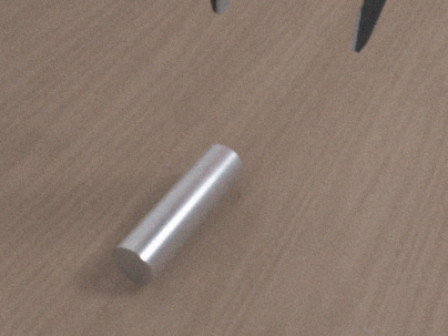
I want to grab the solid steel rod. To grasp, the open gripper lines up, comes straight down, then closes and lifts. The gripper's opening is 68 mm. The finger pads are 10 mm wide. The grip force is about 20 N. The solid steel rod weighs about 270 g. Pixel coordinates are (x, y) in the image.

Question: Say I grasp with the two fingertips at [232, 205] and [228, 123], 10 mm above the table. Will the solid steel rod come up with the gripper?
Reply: No.
